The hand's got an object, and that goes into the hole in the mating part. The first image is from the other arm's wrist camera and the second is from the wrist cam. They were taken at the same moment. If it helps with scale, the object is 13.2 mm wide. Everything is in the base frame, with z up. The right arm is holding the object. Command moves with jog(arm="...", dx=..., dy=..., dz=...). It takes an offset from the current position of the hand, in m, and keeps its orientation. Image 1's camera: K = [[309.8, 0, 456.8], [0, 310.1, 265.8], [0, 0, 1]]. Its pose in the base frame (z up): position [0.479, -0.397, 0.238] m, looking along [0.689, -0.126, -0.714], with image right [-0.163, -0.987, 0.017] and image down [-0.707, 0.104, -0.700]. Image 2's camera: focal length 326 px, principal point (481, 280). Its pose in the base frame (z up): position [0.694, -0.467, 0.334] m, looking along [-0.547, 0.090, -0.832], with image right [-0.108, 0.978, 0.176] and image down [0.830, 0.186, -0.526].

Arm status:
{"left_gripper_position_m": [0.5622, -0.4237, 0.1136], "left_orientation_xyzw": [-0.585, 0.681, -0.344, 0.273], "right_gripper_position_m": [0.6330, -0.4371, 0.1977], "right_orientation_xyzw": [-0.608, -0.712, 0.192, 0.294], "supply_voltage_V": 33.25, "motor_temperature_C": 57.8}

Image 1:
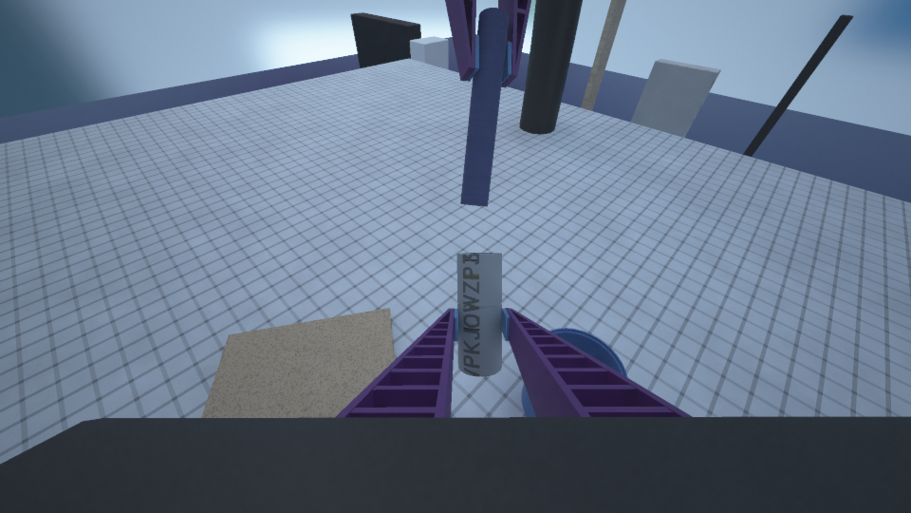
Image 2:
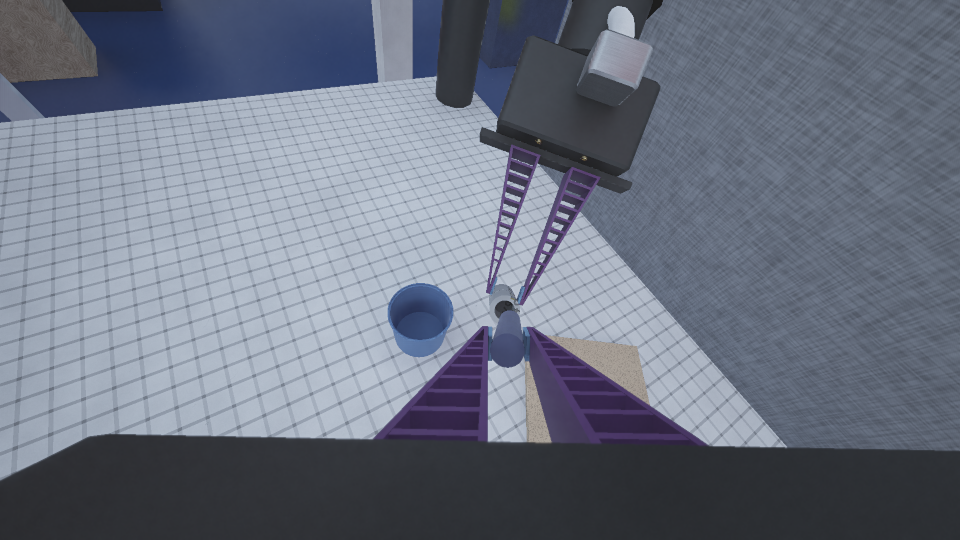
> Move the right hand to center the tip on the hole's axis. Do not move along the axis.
jog(arm="right", dx=-0.0009, dy=-0.0022, dz=0.0005)
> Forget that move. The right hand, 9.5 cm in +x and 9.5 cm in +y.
jog(arm="right", dx=0.0950, dy=0.0950, dz=0.0000)
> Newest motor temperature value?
57.8 C
